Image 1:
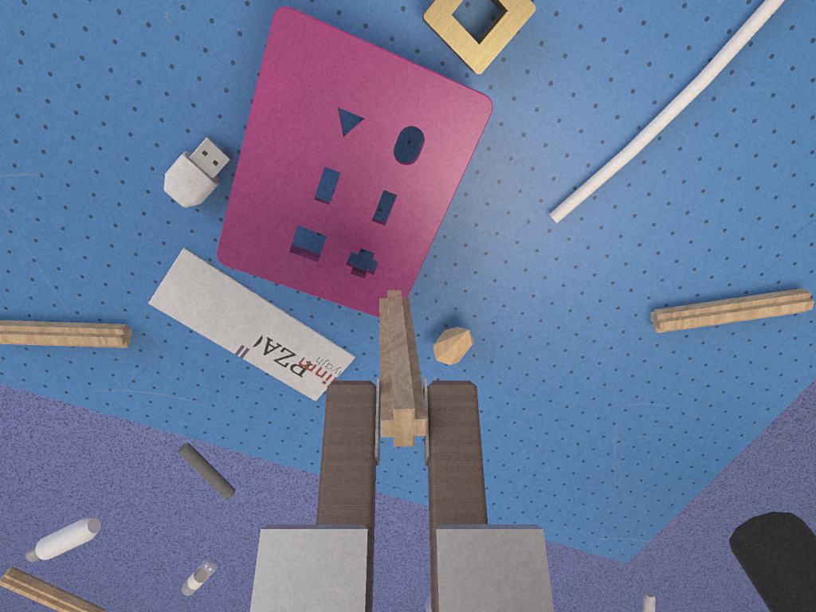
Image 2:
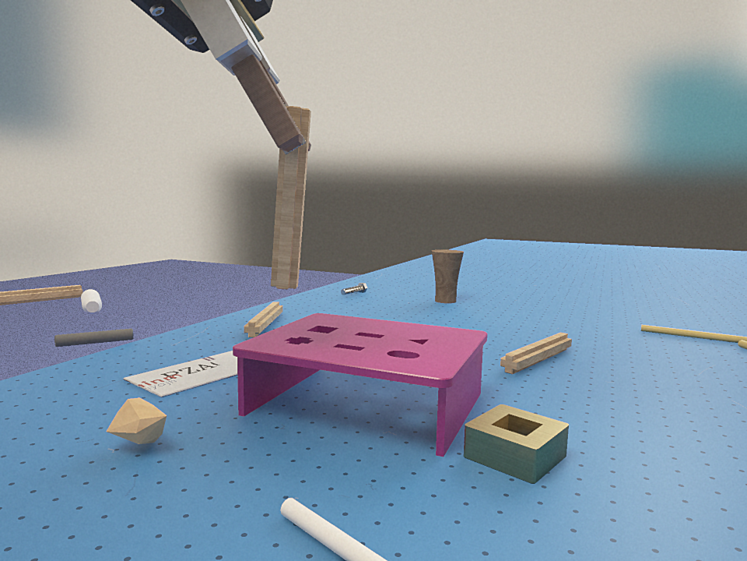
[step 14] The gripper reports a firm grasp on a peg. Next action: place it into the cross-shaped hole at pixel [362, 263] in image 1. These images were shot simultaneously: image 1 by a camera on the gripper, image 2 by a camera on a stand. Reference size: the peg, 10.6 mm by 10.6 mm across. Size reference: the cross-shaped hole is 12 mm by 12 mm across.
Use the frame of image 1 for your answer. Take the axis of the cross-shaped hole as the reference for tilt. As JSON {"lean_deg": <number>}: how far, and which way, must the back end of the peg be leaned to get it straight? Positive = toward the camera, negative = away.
{"lean_deg": -5}

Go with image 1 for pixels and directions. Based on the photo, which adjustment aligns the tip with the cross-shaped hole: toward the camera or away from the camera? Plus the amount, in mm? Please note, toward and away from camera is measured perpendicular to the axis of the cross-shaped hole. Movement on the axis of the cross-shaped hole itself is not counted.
Toward, 3 mm

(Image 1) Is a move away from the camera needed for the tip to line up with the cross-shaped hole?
No

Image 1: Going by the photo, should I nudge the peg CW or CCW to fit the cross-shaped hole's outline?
Nudge it 22° CW.

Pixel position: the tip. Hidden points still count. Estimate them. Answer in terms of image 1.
(394, 303)

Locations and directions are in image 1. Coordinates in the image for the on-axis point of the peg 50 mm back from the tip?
(400, 378)

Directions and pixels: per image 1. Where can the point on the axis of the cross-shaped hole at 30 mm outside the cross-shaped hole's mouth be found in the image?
(358, 298)

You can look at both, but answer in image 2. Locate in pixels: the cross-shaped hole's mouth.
(299, 340)

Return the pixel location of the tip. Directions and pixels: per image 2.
(284, 286)

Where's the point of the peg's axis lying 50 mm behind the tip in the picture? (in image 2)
(292, 164)

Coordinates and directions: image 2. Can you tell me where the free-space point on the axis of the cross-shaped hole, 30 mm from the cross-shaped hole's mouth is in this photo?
(298, 273)

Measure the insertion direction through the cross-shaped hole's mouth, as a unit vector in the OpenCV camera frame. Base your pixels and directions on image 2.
[-0.02, 0.99, 0.15]

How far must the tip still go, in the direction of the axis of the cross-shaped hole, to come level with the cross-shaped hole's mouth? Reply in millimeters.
26 mm

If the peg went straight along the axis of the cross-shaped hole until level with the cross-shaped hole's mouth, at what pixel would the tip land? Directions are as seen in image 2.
(284, 348)

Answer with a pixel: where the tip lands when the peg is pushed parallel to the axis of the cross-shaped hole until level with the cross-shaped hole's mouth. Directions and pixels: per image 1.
(394, 273)

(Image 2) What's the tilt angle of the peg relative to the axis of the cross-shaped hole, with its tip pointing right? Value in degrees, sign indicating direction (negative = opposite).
-4

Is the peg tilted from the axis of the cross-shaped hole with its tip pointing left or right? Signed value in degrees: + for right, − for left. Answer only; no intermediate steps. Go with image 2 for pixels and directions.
-4
